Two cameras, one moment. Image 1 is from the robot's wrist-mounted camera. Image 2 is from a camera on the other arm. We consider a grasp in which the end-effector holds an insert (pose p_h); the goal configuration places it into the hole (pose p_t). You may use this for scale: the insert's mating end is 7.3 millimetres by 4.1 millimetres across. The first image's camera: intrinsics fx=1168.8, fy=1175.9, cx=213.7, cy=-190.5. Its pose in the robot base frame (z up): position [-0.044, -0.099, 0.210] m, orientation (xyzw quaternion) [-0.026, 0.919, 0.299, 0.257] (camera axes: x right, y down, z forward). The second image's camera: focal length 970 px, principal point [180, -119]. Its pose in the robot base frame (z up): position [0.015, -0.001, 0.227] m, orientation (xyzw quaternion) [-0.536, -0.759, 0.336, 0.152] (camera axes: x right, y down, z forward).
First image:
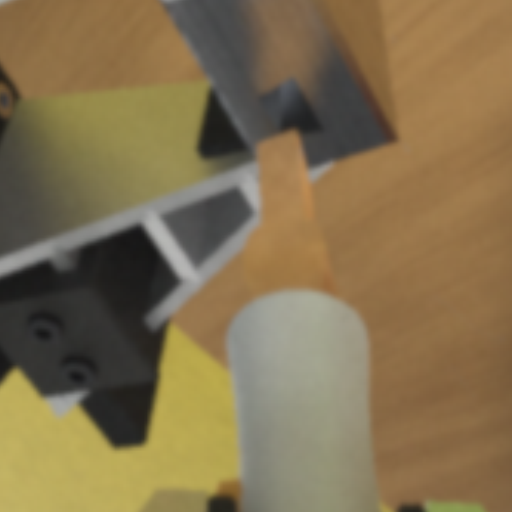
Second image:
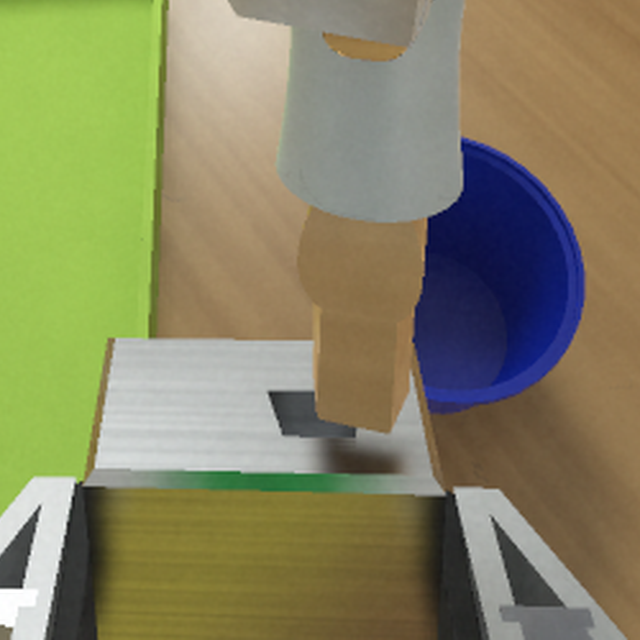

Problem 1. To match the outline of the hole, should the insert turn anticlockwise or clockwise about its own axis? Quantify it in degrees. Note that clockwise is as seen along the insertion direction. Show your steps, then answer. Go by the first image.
Across its tip, its midline runs from [262, 162] to [303, 155]
Matched to the hole, that would run from [264, 165] to [302, 151]
So it's rolled about 13° clockwise
=> anticlockwise, 13°
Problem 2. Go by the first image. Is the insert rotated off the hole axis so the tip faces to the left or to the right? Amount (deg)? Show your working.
Tip at [283, 158]
30 mm back along its center line: [305, 456]
If it were straight, that would be at [287, 455]
The difference has a component of 18.0 px to the right
At about 13.43 px/mm, that's 18.0 / 13.43 = 1.3 mm
Its rear end leans asin(1.3 / 30) = 2° that way, so its tip points to the left
=> left, 2°
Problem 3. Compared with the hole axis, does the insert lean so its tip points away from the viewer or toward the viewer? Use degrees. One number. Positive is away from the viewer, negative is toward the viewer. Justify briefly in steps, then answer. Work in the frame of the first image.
If it were straight, the insert would be seen about 45° from end-on
It's seen about 45° from end-on
Its rear end leans 45 - 45 = 0°
=> 0
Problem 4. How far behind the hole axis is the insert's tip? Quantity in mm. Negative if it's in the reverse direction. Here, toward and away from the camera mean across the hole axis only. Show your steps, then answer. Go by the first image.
The first image: tip at [283, 158], hole at [289, 110]
The second image: tip at [356, 406], hole at [316, 413]
Let g be the gap along the axis, d the offset away from the first image's camera, and s the offset to the right in the first image
s ≈ -0.7 mm
In the first image it looks 4.5 mm out along the axis: 0.68 g + 0.74 d = 4.5
In the second image it looks 0.7 mm out along the axis: 0.67 g - 0.24 d + 0.7 s = 0.7
Solving: g = 3.0 mm, d = 3.3 mm
=> +3.3
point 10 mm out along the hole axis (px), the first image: [291, 188]
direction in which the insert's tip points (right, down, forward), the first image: [0.00, -0.48, 0.88]
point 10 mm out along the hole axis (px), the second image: [317, 310]
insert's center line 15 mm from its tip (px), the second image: [364, 235]
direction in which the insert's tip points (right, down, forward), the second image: [0.02, 0.96, 0.29]
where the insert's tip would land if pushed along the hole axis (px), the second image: [356, 436]
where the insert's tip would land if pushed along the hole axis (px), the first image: [282, 136]
